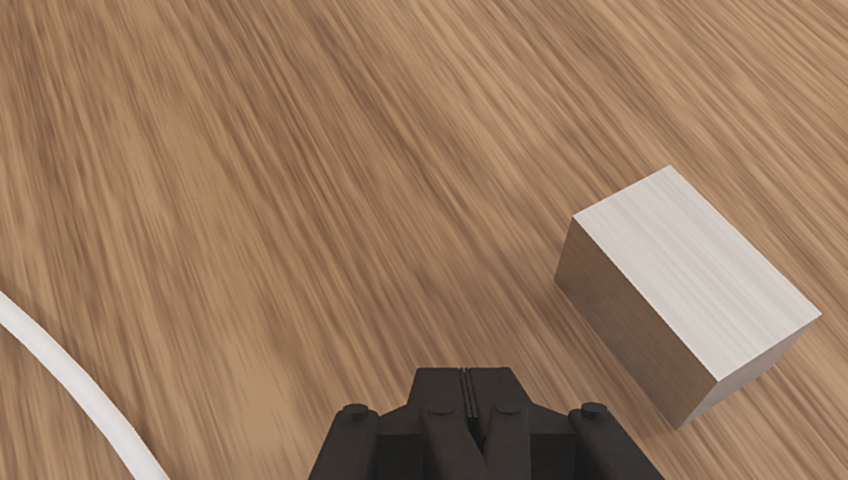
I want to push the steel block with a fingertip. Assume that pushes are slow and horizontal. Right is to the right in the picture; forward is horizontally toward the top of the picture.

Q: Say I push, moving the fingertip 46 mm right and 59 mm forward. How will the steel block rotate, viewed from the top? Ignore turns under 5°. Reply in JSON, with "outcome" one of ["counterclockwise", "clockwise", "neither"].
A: {"outcome": "clockwise"}

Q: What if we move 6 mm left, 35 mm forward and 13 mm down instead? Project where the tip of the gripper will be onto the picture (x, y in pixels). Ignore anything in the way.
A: [435, 302]
